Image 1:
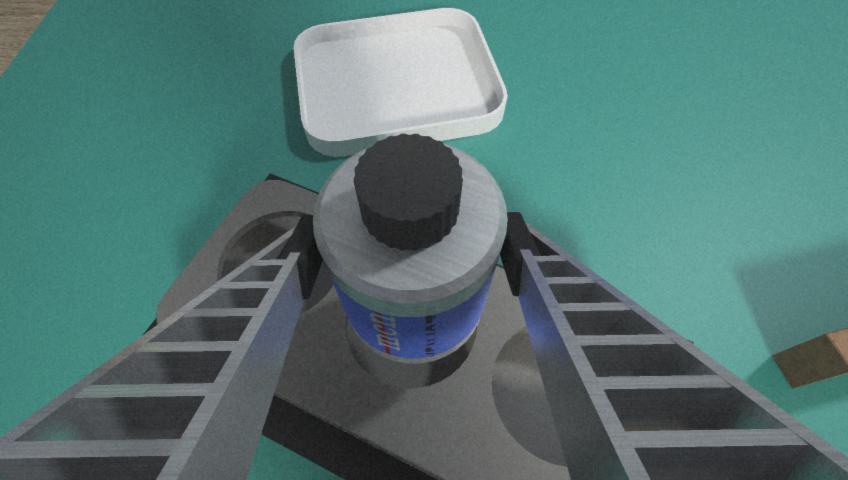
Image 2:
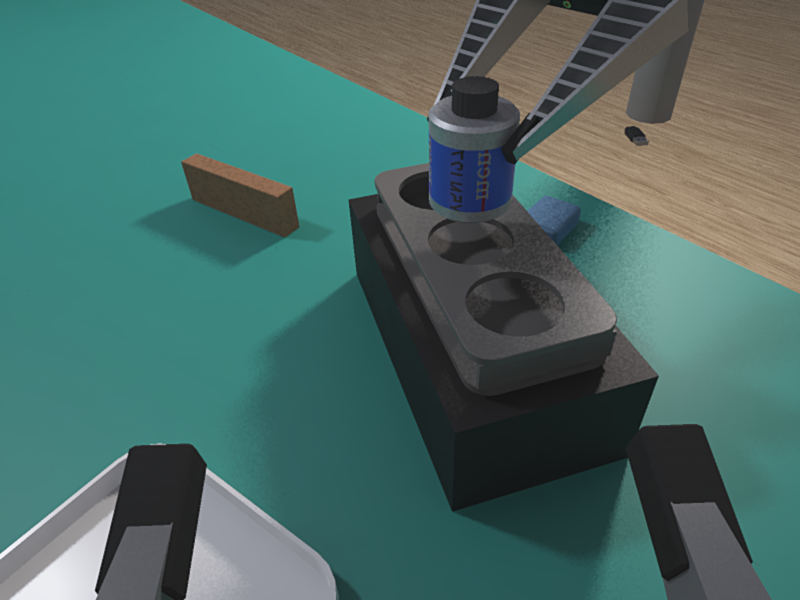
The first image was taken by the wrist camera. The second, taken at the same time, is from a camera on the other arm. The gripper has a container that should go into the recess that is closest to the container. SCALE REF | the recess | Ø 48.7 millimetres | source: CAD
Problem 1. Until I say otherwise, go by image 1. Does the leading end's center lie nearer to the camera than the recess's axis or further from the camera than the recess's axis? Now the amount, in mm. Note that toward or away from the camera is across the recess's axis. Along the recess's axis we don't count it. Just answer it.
0.2 mm nearer

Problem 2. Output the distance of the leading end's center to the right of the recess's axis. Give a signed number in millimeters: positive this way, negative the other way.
1.8

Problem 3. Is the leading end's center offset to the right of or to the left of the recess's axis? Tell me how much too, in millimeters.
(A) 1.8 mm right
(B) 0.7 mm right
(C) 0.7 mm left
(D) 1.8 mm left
A
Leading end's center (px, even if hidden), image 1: (414,296)
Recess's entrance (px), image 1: (411,320)
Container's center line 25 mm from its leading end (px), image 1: (412,262)
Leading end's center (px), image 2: (470,202)
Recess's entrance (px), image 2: (470,238)
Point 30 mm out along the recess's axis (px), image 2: (472,192)
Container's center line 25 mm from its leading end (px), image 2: (471,160)
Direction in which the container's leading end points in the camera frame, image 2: [0.04, 0.75, 0.66]
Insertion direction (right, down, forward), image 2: [0.04, 0.75, 0.66]
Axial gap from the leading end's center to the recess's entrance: 23.0 mm
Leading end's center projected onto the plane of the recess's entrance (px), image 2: (468,237)
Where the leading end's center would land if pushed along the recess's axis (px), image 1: (416,320)
